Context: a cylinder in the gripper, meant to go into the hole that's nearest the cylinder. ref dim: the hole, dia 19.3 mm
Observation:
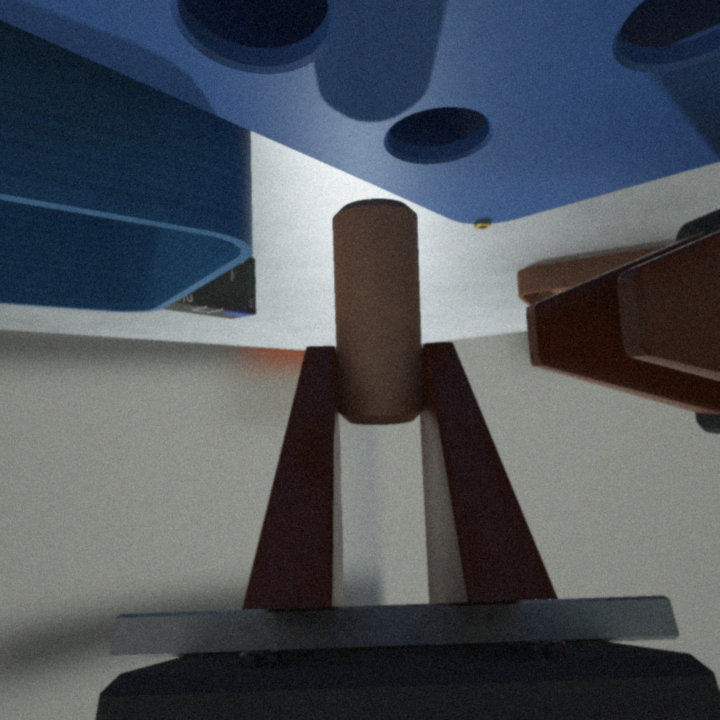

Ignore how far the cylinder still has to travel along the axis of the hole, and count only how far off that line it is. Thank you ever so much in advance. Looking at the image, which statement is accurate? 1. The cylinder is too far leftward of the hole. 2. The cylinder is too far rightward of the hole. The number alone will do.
1
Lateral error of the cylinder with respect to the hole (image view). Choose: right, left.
Left
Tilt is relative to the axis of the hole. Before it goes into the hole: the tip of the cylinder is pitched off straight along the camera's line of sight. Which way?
Toward the lens
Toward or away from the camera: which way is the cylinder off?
Away from the camera
